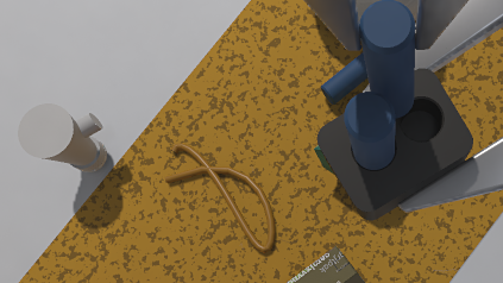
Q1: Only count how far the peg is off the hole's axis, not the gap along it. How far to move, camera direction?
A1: 5.9 mm toward the camera.
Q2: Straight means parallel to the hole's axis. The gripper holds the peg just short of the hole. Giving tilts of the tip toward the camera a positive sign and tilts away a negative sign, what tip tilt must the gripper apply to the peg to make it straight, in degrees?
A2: -3°
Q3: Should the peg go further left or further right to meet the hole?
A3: right
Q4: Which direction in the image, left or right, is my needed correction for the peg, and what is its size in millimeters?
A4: Right, 10.5 mm
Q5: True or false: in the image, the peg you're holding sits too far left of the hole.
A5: True
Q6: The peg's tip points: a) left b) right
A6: b
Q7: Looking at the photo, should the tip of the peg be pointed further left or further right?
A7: It should be pointed further left.
